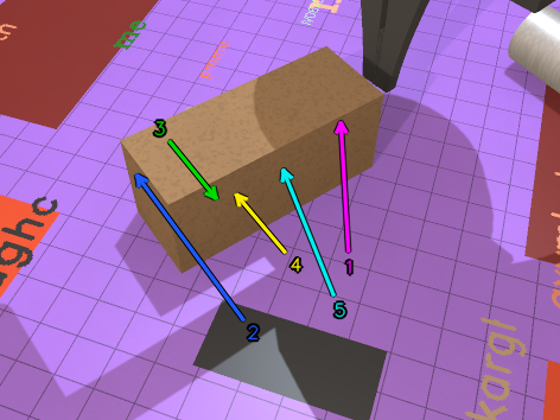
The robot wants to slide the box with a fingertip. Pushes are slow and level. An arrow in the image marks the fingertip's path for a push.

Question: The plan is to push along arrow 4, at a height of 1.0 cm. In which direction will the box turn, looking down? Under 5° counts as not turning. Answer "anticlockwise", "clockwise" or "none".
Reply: clockwise
